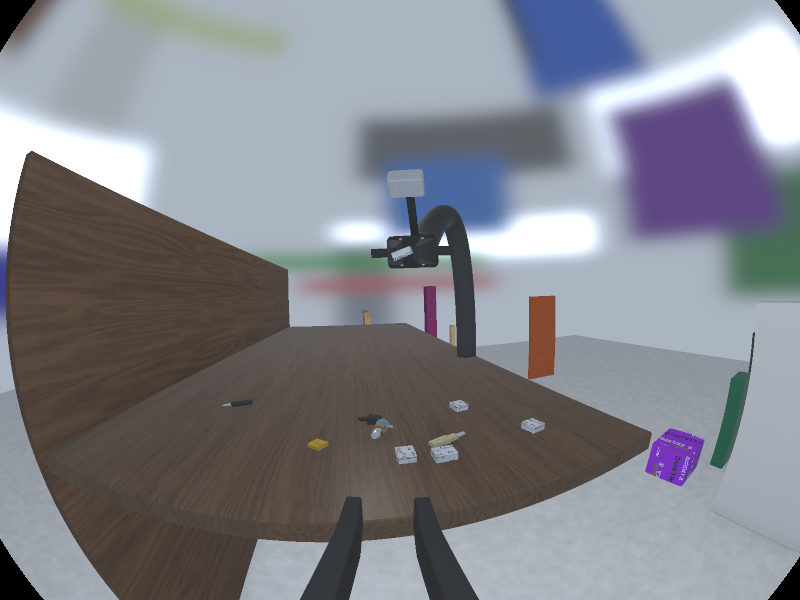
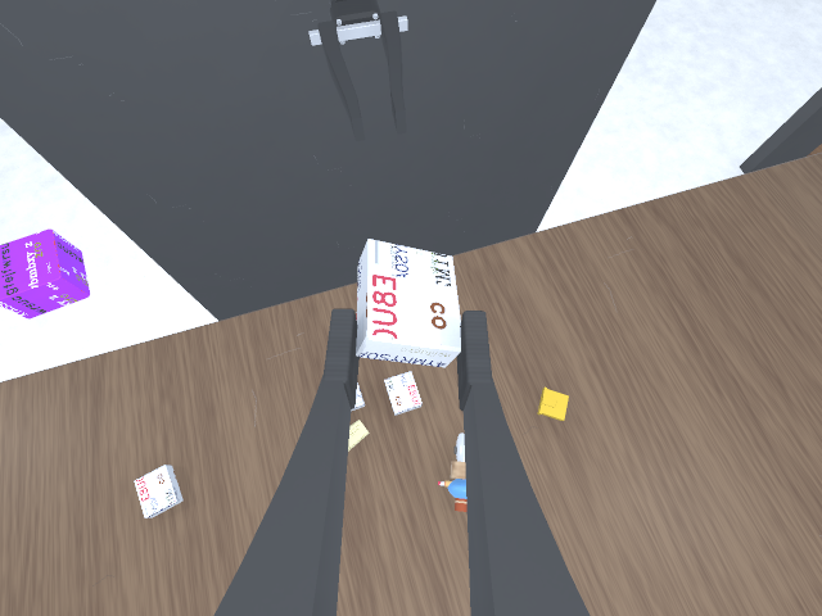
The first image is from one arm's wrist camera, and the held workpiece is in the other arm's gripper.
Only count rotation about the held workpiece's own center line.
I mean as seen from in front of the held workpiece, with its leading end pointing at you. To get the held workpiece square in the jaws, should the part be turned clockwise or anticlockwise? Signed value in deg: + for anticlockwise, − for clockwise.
-19
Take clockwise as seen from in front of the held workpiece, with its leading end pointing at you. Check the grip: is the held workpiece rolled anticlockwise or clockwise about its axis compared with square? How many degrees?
Anticlockwise, 19 degrees
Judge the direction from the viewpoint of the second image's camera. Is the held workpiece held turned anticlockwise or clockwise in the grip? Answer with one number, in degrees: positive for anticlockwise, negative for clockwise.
-19
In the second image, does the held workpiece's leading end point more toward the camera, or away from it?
Away
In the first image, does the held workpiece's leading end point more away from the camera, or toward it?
Toward
